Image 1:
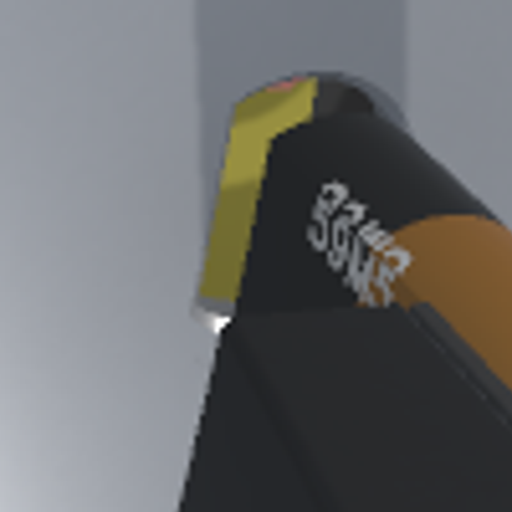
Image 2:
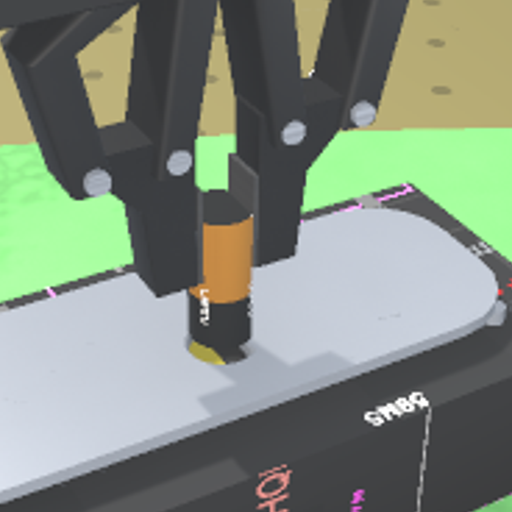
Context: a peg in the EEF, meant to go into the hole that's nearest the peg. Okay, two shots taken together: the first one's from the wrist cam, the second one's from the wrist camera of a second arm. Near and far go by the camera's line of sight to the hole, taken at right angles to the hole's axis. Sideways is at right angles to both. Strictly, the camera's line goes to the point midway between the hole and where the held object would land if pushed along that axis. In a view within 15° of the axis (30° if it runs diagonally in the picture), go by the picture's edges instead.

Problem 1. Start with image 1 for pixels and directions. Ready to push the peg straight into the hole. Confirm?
Yes. It's lined up and straight, so push it straight in.
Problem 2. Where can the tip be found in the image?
[316, 237]
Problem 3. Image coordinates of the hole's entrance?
[290, 208]
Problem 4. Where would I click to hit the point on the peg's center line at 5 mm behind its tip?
[360, 285]
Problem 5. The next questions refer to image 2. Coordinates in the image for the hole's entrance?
[221, 341]
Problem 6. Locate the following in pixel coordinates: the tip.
[221, 328]
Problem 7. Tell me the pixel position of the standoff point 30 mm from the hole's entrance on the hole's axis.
[220, 213]
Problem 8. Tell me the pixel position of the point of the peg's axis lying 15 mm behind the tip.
[221, 265]
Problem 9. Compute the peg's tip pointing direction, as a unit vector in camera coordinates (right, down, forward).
[-0.06, 0.81, 0.58]
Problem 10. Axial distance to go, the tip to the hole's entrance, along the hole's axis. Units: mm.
3 mm
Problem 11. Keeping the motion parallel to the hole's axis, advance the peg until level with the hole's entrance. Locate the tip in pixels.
[221, 341]
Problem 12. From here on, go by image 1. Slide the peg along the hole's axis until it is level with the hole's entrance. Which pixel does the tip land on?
[290, 208]
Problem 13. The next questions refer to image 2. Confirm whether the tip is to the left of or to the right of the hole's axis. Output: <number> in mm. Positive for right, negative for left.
0
